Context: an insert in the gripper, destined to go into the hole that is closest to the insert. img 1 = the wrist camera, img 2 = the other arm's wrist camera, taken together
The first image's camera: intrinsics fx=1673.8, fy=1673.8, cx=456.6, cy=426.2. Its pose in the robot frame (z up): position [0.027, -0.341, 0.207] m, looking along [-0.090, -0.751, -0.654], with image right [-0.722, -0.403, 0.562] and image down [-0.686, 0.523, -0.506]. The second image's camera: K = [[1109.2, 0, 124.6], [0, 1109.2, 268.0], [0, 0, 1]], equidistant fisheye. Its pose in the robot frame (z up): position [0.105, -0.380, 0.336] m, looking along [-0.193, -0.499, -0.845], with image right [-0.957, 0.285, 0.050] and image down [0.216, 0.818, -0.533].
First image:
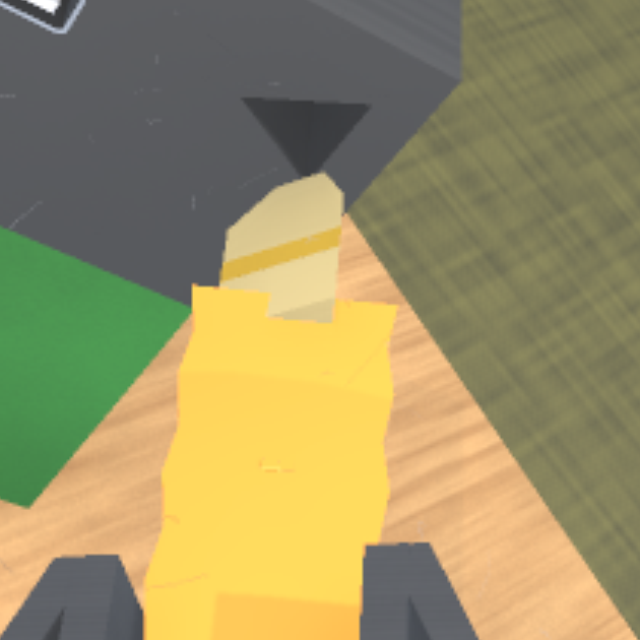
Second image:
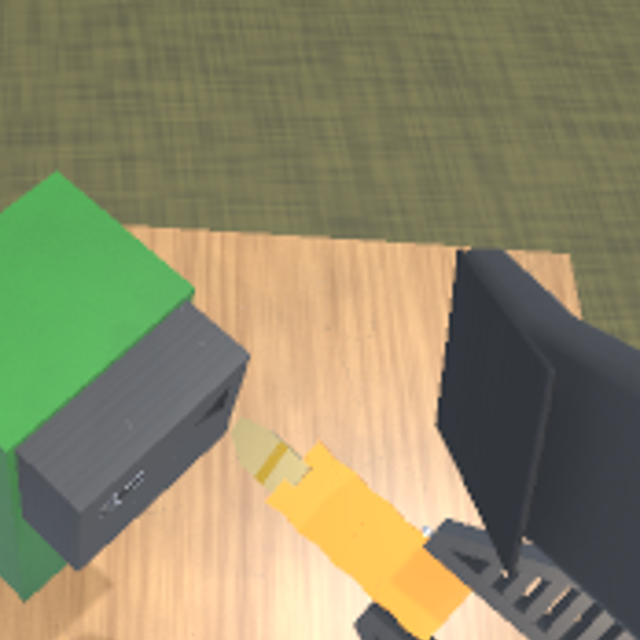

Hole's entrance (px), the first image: (306, 129)
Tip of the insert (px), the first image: (306, 190)
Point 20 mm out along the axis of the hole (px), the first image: (292, 277)
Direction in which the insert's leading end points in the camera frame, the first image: [0.01, -0.76, 0.65]
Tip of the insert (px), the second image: (239, 422)
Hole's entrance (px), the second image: (216, 406)
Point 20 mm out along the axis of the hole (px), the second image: (280, 463)
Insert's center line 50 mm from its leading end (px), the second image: (400, 567)
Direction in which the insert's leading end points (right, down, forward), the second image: [-0.69, -0.61, 0.39]
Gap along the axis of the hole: 6.1 mm
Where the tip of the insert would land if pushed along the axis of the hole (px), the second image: (219, 405)
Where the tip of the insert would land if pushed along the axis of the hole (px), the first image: (310, 147)
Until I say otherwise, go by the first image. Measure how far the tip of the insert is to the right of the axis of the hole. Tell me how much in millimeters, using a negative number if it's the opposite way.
+0.6
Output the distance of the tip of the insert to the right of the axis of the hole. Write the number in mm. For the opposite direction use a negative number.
+0.6
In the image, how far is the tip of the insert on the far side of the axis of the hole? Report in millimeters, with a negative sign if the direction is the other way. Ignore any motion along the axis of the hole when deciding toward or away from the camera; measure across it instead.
+2.3
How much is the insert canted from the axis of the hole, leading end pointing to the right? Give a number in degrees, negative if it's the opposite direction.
+1
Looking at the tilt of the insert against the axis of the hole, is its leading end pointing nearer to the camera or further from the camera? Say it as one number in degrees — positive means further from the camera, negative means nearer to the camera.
+3
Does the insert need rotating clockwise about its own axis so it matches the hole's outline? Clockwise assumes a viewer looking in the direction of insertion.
Yes
